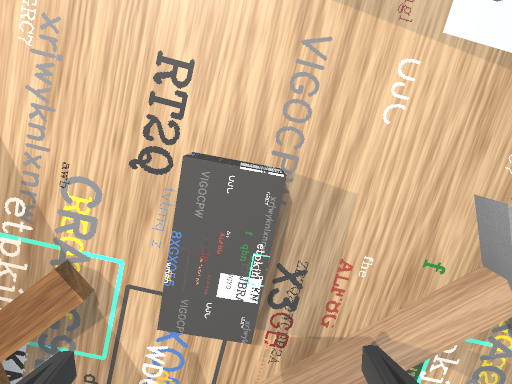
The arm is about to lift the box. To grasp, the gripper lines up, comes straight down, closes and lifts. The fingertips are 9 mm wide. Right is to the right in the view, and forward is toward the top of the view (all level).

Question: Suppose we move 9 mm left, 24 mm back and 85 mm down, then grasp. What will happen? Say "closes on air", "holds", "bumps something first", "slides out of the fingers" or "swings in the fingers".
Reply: holds

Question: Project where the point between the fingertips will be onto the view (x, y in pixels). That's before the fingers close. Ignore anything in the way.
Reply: [217, 297]

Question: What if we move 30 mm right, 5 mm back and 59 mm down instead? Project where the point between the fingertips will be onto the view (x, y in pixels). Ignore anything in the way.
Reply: [287, 288]

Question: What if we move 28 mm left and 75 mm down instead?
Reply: [181, 267]

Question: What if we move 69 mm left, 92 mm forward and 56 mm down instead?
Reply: [70, 91]

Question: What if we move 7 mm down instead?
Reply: [221, 346]

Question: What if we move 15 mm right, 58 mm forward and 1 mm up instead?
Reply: [267, 188]

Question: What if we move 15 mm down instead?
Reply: [223, 333]

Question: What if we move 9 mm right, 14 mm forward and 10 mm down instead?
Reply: [247, 306]
